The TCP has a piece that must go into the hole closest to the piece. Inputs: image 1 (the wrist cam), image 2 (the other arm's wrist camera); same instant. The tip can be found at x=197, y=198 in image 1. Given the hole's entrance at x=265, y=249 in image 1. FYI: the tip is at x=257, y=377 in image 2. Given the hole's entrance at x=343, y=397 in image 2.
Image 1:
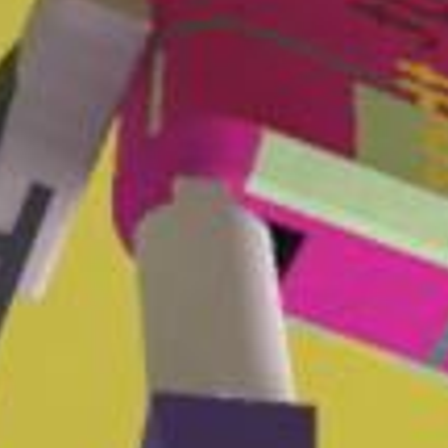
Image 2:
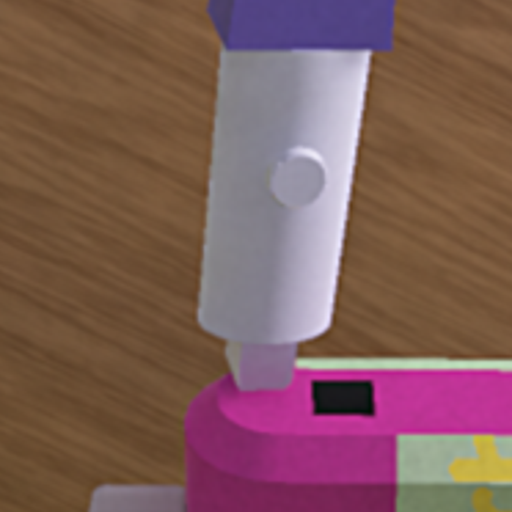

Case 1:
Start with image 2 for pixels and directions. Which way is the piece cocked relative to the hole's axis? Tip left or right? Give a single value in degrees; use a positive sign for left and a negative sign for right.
+5
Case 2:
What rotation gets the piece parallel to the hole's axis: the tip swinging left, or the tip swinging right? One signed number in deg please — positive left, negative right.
-5
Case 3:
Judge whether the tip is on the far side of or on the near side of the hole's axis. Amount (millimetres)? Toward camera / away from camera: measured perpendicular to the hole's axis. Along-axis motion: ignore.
far side, 1.8 mm
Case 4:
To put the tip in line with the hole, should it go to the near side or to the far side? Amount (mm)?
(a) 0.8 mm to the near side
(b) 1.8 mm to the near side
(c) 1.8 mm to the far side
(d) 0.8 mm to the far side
b
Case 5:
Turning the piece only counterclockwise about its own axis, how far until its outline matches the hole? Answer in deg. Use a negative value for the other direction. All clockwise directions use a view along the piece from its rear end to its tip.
-13
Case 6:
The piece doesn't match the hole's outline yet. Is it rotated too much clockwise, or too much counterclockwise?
It's rotated too much counterclockwise.
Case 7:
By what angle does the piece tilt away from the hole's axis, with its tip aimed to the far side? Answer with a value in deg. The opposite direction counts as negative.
-1
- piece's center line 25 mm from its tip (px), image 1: x=225, y=435
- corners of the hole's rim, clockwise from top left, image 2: x=311, y=379, x=373, y=379, x=376, y=416, x=312, y=415
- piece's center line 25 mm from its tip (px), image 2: x=298, y=30
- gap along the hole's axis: 0.3 mm
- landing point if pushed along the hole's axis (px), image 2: x=257, y=380
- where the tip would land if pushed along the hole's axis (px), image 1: x=197, y=196
